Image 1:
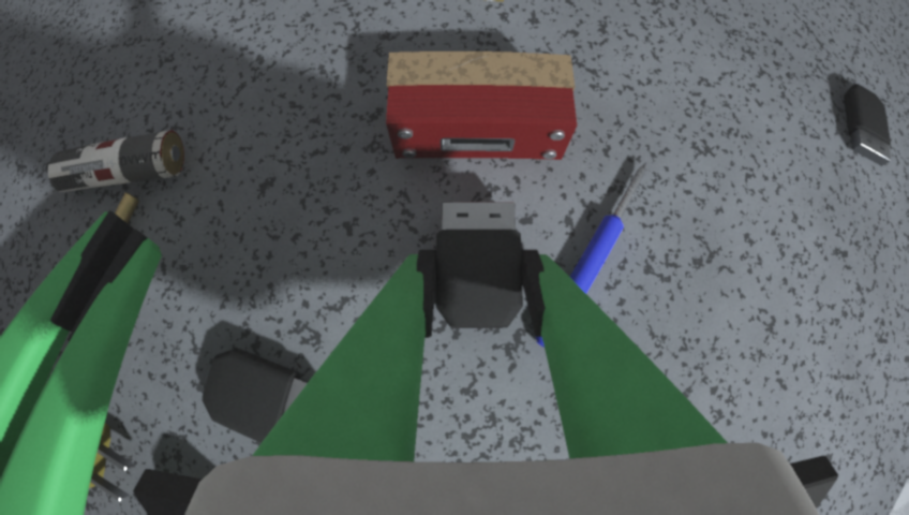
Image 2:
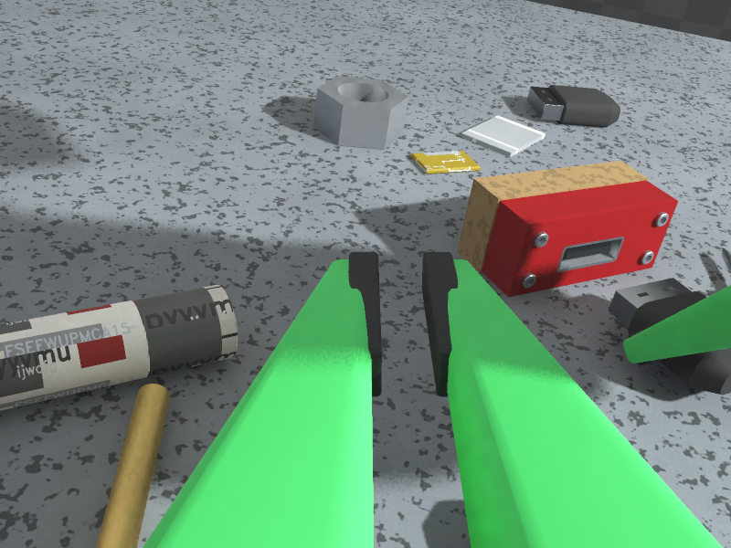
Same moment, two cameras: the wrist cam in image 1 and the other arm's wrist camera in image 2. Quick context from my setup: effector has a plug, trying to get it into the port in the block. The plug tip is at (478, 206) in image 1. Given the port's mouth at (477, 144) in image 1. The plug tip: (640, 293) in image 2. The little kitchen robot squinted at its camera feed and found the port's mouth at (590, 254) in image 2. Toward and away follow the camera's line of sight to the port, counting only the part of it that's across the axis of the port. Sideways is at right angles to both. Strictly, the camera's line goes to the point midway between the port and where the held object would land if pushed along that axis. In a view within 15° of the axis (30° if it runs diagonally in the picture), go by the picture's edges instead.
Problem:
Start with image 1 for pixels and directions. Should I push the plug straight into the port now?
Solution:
Yes. It's lined up and straight, so guide it straight in.
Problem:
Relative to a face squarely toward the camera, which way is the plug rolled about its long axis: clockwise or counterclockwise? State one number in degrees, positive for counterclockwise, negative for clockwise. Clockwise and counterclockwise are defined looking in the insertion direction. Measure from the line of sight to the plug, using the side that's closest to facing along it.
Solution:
-3
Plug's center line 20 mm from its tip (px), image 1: (478, 267)
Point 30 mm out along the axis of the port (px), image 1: (478, 230)
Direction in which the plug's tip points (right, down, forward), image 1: [0.00, -0.97, 0.23]
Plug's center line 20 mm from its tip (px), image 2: (692, 335)
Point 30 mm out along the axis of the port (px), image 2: (660, 310)
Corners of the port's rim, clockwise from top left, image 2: (565, 248), (622, 238), (614, 259), (558, 270)
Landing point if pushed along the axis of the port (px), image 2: (590, 254)
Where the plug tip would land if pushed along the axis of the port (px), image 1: (477, 144)
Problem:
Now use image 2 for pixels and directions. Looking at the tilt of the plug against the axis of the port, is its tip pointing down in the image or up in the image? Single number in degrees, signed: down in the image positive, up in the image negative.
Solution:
0
